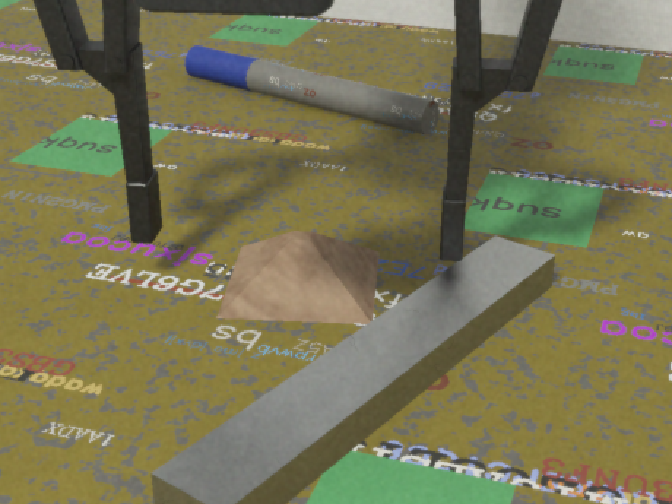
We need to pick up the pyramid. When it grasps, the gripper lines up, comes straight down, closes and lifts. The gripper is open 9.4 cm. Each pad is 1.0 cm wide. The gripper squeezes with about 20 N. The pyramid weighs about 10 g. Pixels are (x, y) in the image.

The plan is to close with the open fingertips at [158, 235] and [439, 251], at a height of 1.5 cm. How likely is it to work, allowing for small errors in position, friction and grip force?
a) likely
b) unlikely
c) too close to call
b
